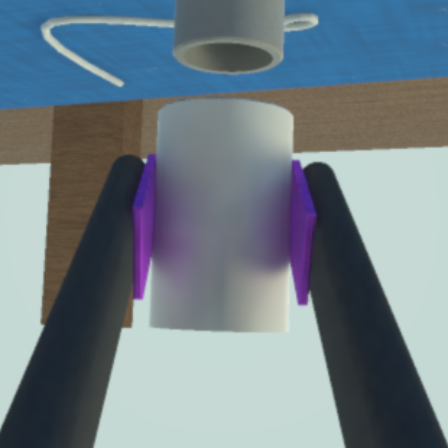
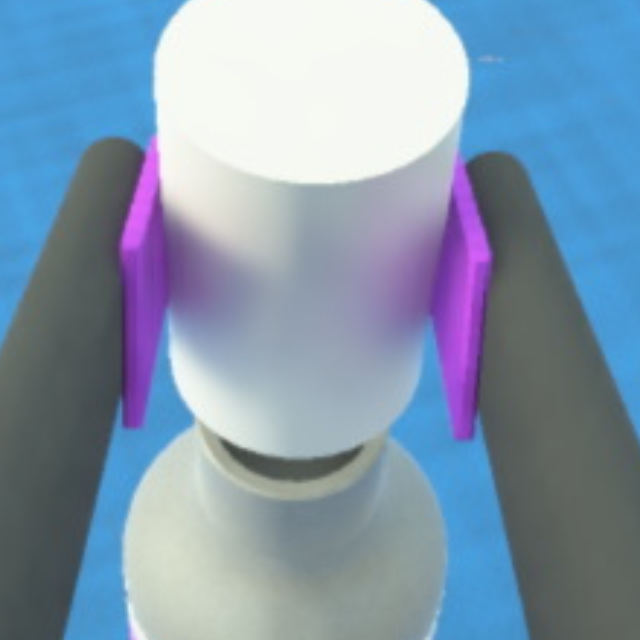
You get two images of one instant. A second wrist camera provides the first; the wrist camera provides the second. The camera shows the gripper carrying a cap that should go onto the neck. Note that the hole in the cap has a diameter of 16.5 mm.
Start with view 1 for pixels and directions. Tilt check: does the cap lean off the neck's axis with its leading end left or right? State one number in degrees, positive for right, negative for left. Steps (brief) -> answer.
Leading end at (225, 114)
30 mm back along its center line: (218, 328)
If it were straight, that would be at (218, 328)
The difference has a component of 0.0 px right
At about 7.29 px/mm, that's 0.0 / 7.29 = 0.0 mm
Its back end leans asin(0.0 / 30) = 0° that way
Answer: 0
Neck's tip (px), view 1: (227, 58)
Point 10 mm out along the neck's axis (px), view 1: (225, 126)
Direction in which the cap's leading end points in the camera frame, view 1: [0.03, -0.99, 0.11]
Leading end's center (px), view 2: (296, 352)
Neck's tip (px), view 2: (293, 412)
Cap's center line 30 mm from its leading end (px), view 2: (312, 66)
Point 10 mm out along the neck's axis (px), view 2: (297, 339)
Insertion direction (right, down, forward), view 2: [-0.03, 0.63, 0.78]
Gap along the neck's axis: 8.2 mm
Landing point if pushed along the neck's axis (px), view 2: (293, 412)
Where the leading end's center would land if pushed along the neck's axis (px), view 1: (227, 58)

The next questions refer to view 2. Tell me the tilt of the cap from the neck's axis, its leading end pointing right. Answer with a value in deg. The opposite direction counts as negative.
0
